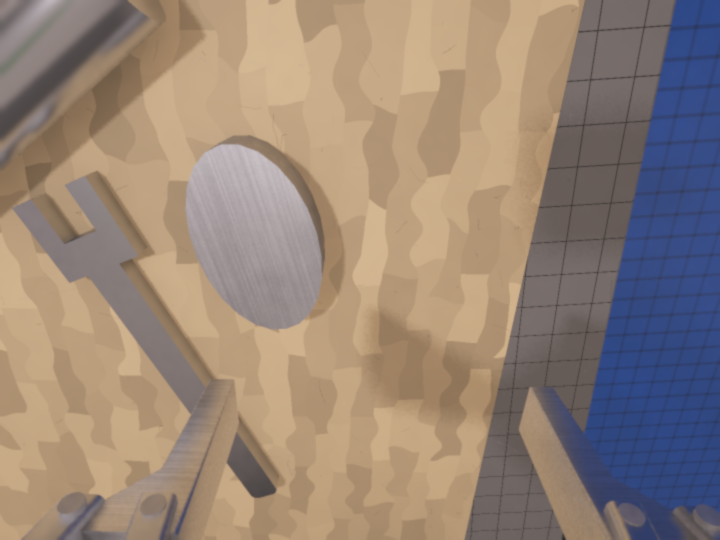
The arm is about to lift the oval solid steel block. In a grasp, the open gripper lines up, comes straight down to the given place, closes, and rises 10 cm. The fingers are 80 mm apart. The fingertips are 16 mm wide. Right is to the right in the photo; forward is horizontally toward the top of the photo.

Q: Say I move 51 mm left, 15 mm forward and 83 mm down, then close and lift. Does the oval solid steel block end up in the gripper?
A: Yes.
